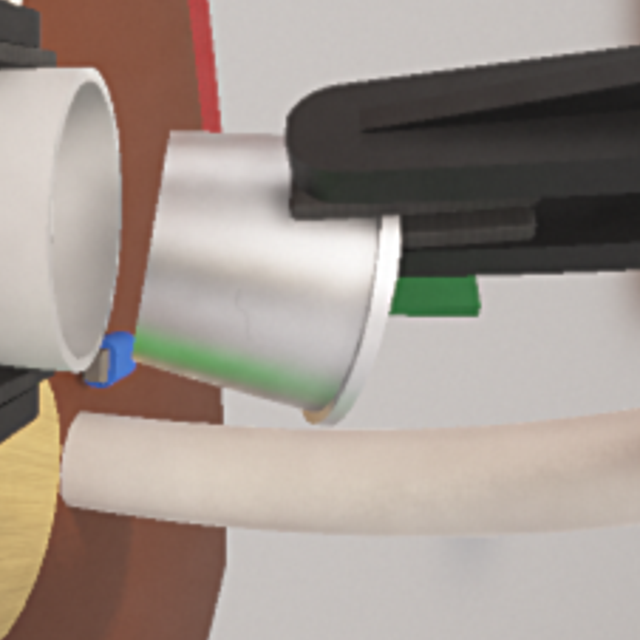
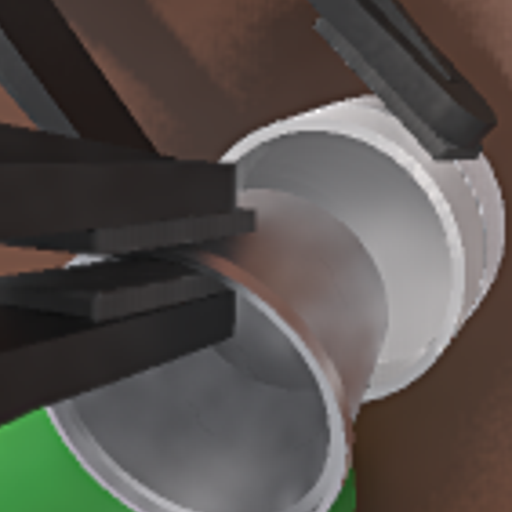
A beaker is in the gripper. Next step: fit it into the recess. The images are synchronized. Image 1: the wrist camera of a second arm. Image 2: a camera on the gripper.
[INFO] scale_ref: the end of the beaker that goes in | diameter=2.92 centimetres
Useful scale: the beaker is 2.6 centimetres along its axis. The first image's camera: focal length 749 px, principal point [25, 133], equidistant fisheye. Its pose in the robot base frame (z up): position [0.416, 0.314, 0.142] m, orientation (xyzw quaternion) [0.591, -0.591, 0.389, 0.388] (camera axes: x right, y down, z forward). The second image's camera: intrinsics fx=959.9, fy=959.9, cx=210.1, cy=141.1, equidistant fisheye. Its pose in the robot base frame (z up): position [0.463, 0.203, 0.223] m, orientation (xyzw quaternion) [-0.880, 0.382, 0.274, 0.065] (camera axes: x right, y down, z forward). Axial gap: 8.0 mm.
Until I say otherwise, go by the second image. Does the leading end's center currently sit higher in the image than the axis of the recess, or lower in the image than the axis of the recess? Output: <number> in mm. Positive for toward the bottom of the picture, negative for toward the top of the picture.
2

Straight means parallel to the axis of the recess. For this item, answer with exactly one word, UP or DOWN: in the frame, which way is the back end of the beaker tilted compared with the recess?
DOWN

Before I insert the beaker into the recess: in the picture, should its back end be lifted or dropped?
Lifted

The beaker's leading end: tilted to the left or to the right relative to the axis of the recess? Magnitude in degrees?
0 degrees
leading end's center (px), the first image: [152, 245]
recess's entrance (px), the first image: [91, 219]
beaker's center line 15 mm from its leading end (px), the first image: [268, 264]
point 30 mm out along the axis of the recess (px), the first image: [327, 224]
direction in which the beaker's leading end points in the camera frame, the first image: [-0.97, -0.15, 0.20]
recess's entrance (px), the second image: [320, 265]
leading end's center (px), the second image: [278, 296]
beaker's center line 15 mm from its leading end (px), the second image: [223, 357]
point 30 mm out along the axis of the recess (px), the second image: [210, 341]
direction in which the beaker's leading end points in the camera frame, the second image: [0.47, -0.34, 0.81]
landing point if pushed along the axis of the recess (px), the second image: [303, 278]
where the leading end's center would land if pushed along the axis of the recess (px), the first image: [90, 243]

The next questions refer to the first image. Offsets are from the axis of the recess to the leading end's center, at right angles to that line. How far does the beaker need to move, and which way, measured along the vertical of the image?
3 mm toward the top

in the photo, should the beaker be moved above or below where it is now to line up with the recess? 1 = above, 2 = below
1

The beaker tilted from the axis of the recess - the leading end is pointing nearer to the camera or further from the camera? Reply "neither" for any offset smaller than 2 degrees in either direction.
nearer

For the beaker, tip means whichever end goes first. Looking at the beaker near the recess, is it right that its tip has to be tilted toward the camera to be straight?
No
